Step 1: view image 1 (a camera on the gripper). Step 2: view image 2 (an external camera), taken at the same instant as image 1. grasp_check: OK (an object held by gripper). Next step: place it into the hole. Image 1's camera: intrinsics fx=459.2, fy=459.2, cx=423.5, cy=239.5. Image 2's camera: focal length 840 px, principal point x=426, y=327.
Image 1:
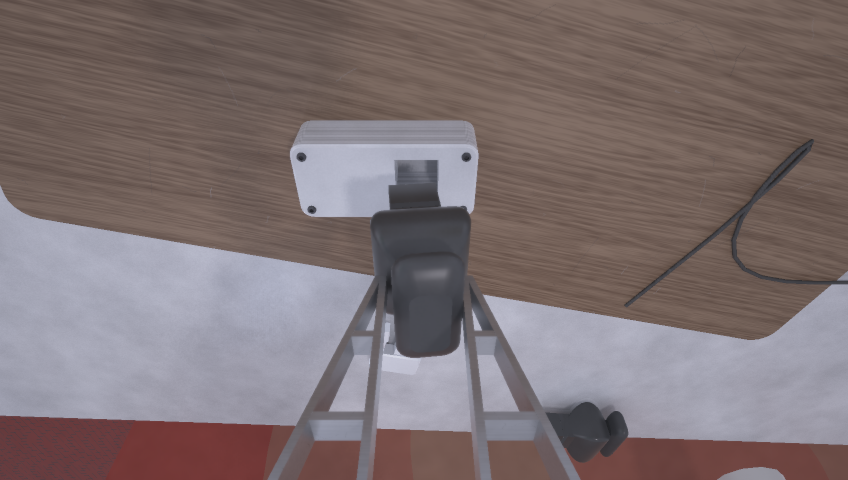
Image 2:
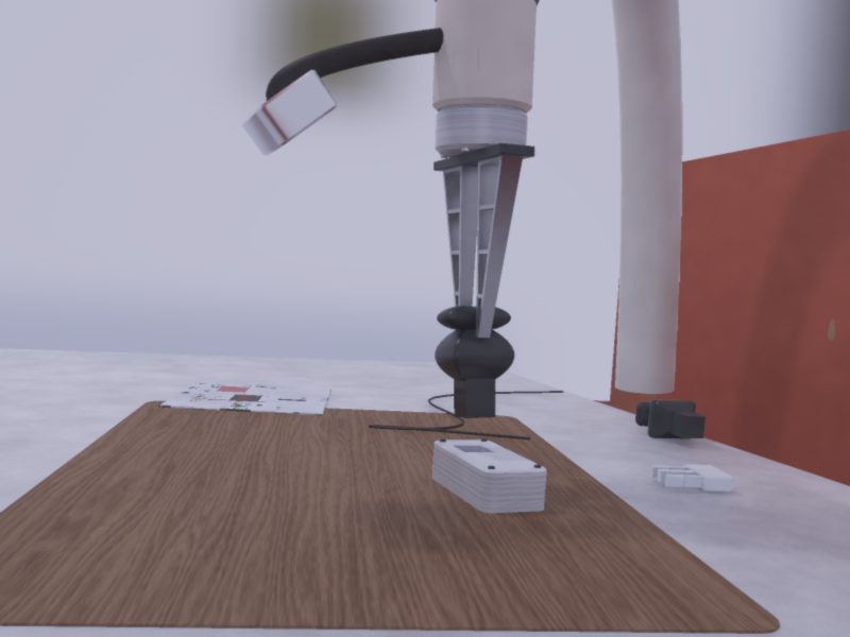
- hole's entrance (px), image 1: x=416, y=178
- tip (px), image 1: x=412, y=202
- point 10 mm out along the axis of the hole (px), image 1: x=416, y=191
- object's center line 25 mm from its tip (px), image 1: x=417, y=239
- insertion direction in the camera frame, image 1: [0.00, -0.65, 0.76]
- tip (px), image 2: x=474, y=416
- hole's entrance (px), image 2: x=473, y=448
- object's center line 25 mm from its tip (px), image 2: x=474, y=376
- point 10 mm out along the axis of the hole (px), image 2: x=474, y=432
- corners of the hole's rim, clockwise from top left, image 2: x=452, y=445, x=481, y=445, x=494, y=452, x=465, y=452
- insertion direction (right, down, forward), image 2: [-0.06, 1.00, 0.06]
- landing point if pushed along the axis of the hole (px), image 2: x=472, y=449
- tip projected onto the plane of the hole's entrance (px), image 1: x=413, y=176
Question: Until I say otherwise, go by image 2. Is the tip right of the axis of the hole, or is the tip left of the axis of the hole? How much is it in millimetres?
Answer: 0.6 mm left
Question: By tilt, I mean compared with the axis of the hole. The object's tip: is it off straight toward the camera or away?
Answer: Toward, by 5°.
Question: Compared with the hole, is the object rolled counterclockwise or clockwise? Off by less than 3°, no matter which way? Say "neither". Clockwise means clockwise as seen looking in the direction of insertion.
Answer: neither
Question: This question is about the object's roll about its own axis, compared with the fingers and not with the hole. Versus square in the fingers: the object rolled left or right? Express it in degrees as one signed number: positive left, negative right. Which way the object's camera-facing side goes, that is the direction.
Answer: 0
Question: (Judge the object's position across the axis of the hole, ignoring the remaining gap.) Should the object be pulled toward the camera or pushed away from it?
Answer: pushed
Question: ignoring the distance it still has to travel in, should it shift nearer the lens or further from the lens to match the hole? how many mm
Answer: further from the lens, 2.1 mm
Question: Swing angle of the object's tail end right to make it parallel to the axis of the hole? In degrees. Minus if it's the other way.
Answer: 4
